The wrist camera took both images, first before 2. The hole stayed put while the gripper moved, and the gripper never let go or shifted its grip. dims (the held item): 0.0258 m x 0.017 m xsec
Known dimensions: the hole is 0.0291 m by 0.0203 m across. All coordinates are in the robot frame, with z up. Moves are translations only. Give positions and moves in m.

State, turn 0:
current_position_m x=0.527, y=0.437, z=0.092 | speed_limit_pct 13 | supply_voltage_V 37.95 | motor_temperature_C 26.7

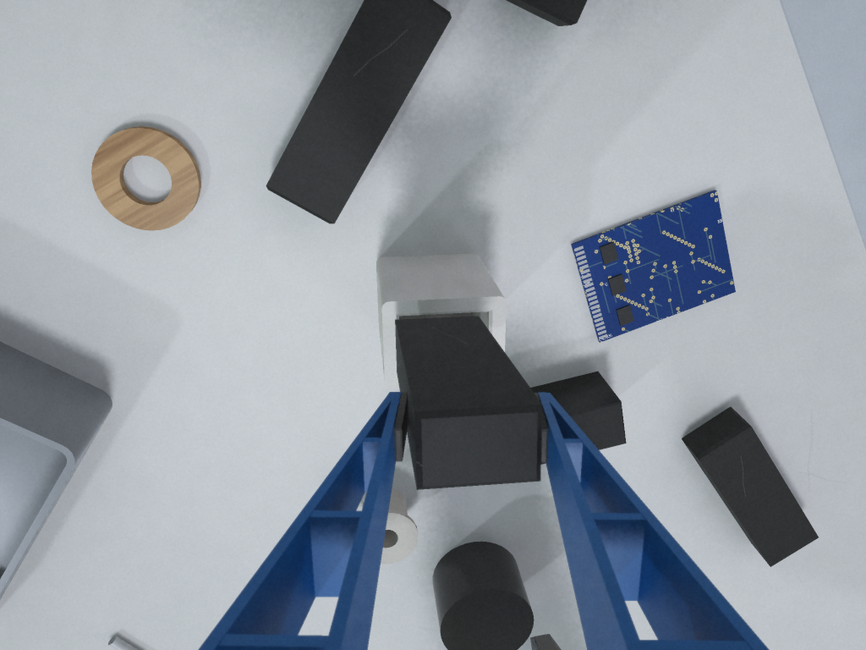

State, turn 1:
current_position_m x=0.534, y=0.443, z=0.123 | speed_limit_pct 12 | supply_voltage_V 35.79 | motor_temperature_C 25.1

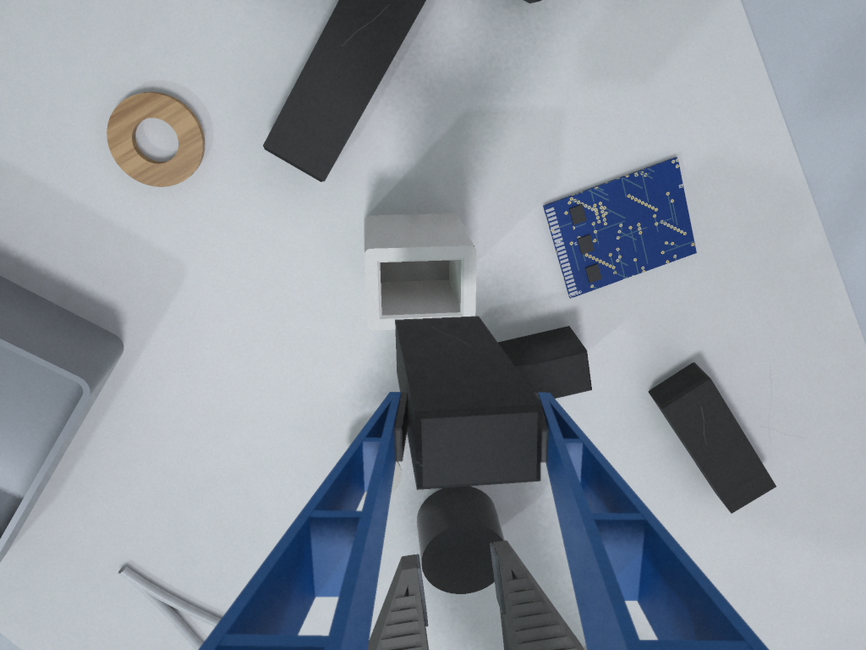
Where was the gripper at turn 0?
x=0.527, y=0.437, z=0.092
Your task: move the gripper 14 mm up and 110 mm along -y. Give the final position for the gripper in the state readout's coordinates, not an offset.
x=0.534, y=0.333, z=0.137
